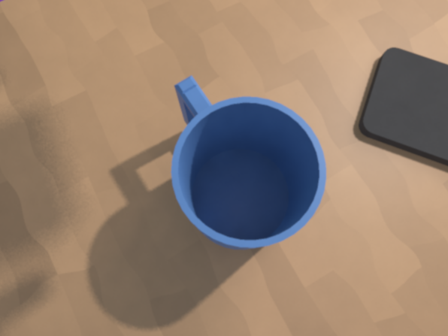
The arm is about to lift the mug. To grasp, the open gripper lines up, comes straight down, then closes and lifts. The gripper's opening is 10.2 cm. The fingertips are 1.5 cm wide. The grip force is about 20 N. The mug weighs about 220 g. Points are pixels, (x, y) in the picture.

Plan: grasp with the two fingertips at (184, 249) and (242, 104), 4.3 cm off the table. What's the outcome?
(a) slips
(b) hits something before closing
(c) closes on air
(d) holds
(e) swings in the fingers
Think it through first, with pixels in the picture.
Way in: clear.
The fingers overlap it by 4.8 cm from their tips.
Width at the pads: 7.4 cm
Once gripped, the pads press on it about 15° from head-on.
Weight: about 220 g
Center of mass: (237, 179), 1.6 cm horizontally from the middle of where it's gripped
The pads can hold that.
Answer: d
